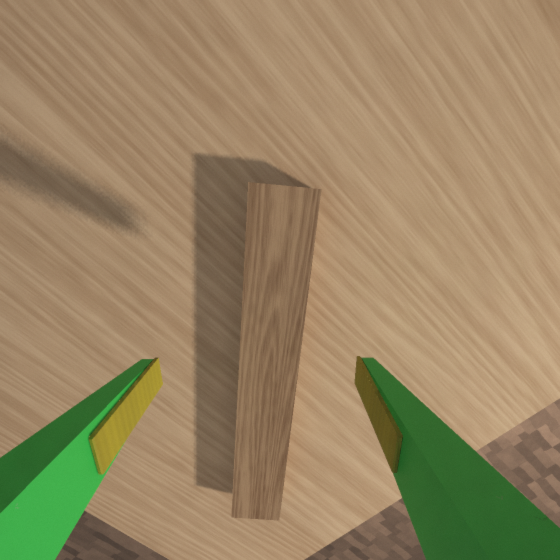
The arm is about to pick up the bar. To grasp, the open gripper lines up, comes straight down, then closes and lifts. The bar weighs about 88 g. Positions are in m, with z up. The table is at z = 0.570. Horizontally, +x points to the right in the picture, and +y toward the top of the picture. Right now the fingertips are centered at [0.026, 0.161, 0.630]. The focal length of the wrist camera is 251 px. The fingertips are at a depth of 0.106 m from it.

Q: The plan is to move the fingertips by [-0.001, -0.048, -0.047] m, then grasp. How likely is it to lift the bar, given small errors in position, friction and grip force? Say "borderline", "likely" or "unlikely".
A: likely
